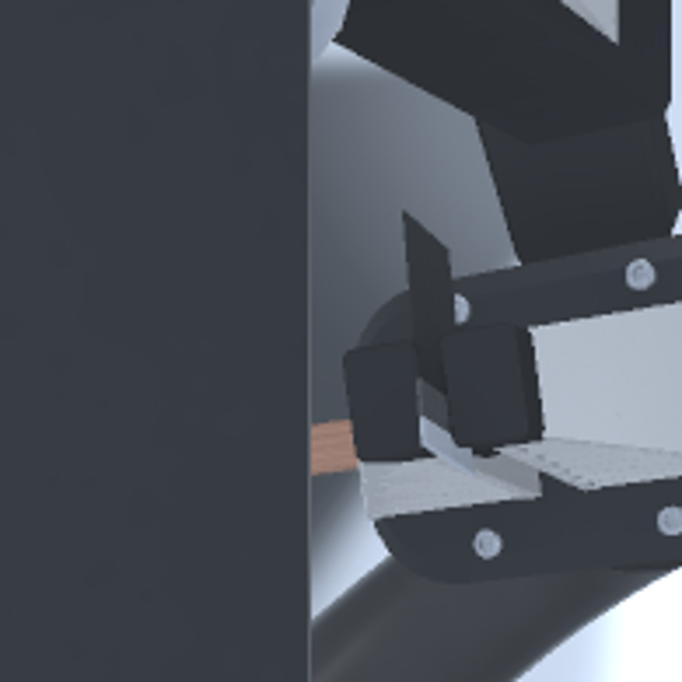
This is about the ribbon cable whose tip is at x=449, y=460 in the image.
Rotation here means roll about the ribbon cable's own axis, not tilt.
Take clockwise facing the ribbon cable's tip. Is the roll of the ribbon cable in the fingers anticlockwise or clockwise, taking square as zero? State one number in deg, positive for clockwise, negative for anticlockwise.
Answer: -14

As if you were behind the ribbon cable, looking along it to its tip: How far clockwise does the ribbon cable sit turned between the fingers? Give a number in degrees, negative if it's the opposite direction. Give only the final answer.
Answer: 14

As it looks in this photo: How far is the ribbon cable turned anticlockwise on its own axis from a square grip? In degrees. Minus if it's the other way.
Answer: 14

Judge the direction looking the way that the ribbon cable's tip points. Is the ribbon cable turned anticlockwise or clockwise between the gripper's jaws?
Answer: Clockwise
